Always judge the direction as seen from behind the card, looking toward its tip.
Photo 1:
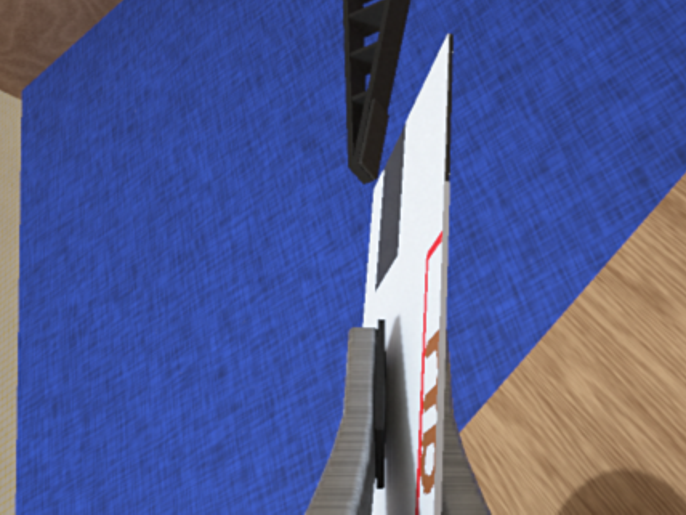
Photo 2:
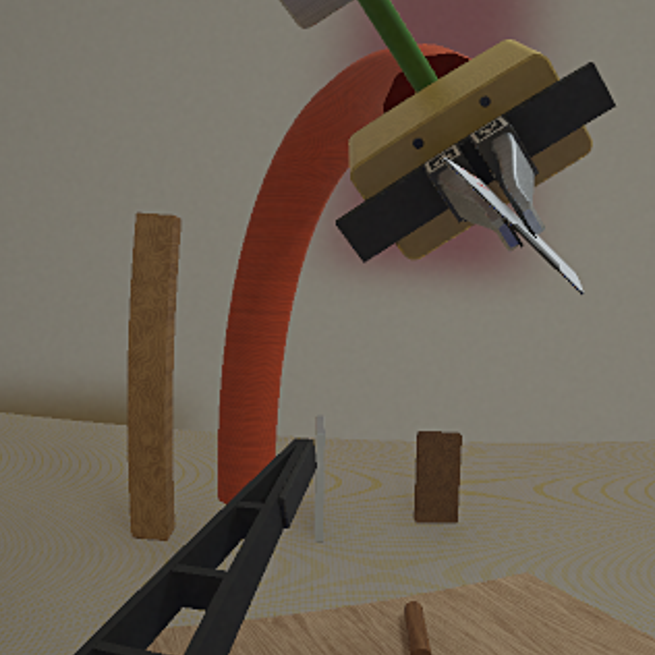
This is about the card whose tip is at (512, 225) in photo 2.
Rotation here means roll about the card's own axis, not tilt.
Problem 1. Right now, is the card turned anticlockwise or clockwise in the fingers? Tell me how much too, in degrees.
Clockwise, 14°
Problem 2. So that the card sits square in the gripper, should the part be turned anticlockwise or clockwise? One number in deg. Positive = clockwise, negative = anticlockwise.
-14
